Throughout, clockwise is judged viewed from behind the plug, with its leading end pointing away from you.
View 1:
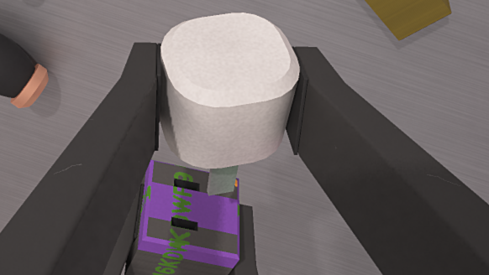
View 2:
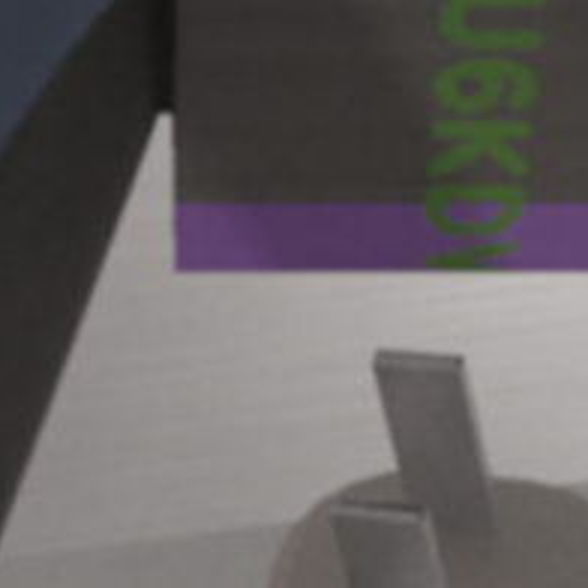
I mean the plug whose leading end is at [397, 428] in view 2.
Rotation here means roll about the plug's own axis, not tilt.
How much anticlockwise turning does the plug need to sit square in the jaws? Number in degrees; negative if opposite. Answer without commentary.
-14
